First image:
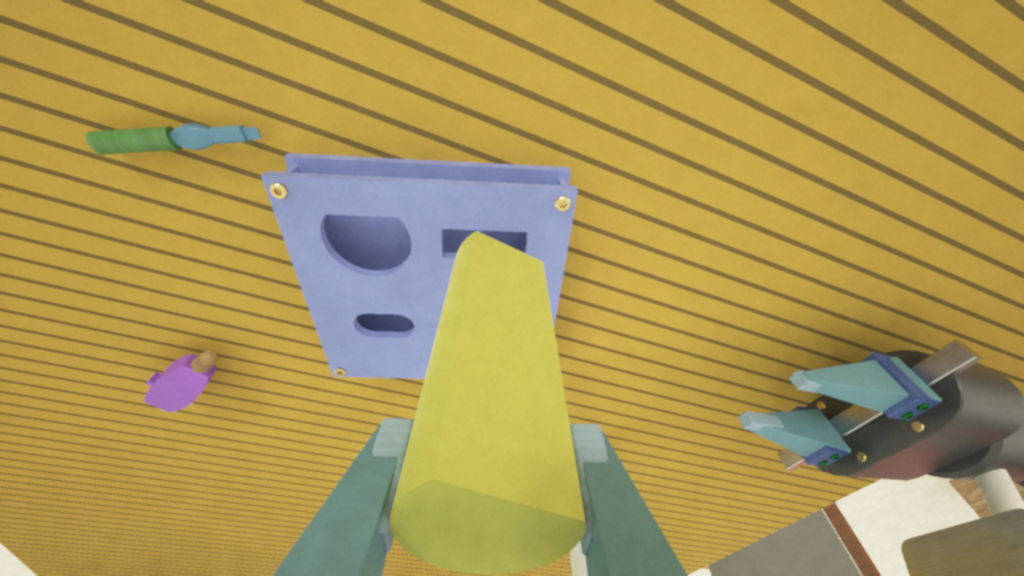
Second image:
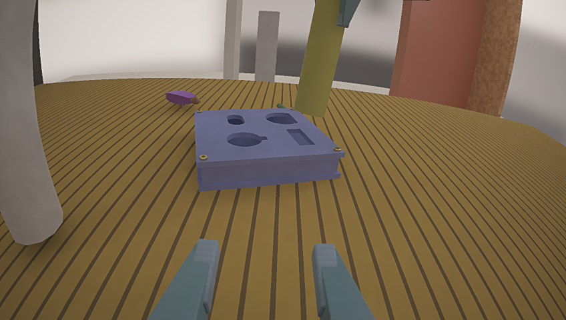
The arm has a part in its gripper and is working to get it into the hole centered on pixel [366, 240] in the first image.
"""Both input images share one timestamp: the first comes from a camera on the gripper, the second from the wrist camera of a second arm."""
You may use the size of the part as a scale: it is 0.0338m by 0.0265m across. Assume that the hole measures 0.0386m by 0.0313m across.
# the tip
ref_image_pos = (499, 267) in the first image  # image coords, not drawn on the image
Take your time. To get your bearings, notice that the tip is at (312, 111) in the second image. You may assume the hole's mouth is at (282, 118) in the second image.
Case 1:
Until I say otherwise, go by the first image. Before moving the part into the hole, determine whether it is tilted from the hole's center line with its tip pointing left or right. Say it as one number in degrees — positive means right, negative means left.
+3

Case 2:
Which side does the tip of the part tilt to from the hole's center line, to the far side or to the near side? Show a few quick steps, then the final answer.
If it were straight, the part would be seen about 35° from end-on
It's seen about 28° from end-on
Its tail end leans 35 - 28 = 7° to the near side, so its tip points to the far side
=> far side

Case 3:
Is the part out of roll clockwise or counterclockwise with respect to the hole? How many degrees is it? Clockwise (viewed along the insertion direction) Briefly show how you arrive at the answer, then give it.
Across its tip, its midline runs from (458, 249) to (537, 284)
Matched to the hole, that would run from (455, 265) to (543, 269)
So it's rolled about 24° clockwise
=> clockwise, 24 deg

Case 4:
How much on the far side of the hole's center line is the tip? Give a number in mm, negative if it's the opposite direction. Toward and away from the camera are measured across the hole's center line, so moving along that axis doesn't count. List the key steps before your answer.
The first image: tip at (499, 267), hole at (366, 240)
The second image: tip at (312, 111), hole at (282, 118)
Let g be the gap along the axis, d the offset away from the first image's camera, and s the offset to the right in the first image
s ≈ 53.7 mm
In the first image it looks -13.5 mm out along the axis: 0.59 g + 0.79 d - 0.2 s = -13.5
In the second image it looks 8.1 mm out along the axis: 0.95 g - 0.01 d - 0.32 s = 8.1
Solving: g = 26.4 mm, d = -23.2 mm
=> -23.2

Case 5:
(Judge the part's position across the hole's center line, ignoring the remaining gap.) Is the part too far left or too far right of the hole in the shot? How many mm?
Right, 53.7 mm

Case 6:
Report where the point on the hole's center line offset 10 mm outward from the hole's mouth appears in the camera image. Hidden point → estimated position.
(360, 253)

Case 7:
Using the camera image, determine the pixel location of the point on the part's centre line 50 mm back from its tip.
(495, 352)

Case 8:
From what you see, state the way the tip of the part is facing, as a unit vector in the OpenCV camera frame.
[-0.01, -0.54, 0.84]

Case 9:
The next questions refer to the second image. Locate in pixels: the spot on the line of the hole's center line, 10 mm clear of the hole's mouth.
(283, 109)

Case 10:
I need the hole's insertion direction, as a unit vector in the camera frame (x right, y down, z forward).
[-0.08, 0.89, 0.46]

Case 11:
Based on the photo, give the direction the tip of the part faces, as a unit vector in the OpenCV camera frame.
[-0.19, 0.90, 0.40]

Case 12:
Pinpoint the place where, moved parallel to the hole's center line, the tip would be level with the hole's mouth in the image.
(309, 139)

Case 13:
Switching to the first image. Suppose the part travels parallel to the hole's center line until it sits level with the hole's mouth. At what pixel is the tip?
(499, 232)
